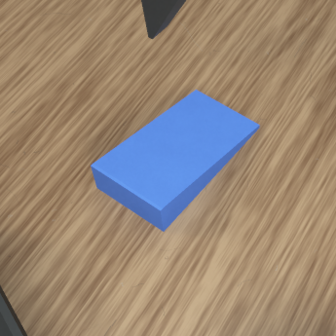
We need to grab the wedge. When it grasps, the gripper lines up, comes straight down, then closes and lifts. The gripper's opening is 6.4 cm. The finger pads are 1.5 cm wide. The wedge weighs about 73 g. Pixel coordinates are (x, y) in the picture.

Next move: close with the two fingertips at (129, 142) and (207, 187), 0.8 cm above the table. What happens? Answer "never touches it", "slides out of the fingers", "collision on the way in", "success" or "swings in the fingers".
success
